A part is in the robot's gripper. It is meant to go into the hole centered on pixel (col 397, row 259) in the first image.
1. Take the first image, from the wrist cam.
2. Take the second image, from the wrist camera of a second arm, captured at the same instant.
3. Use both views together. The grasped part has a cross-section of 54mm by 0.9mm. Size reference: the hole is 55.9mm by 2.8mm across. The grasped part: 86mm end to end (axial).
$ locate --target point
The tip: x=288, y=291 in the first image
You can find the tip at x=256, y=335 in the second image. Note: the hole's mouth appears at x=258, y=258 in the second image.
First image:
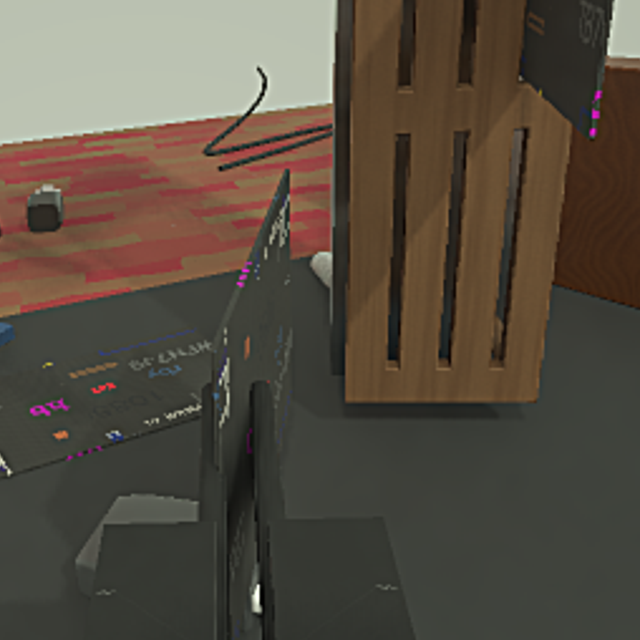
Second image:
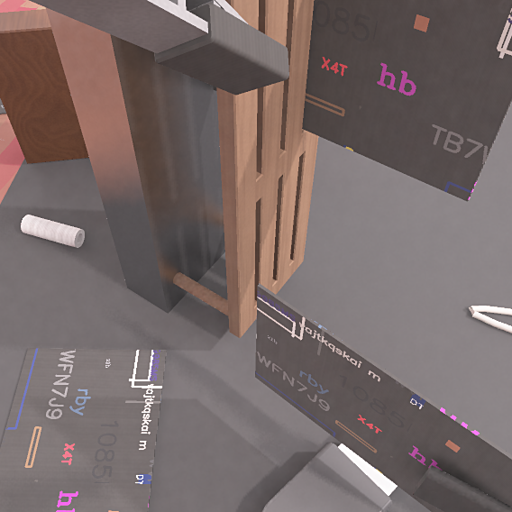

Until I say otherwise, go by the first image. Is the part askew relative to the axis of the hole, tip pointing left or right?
right

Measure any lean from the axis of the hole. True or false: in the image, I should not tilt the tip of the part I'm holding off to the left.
False

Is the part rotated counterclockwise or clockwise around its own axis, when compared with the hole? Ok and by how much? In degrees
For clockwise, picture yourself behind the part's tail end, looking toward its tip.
0°

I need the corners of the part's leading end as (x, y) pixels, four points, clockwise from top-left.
x=285, y=174, x=289, y=174, x=291, y=395, x=287, y=394

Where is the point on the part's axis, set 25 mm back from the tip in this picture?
x=274, y=340

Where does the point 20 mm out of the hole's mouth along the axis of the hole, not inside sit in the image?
x=405, y=292

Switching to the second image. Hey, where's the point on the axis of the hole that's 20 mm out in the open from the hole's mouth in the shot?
x=309, y=286

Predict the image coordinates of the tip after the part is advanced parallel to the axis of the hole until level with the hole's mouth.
x=214, y=310

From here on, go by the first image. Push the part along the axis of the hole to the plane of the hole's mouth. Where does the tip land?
x=290, y=265

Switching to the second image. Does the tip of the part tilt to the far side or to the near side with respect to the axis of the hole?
far side

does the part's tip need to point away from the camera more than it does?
no

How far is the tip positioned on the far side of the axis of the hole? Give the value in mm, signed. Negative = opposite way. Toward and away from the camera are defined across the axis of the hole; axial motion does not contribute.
-11.2
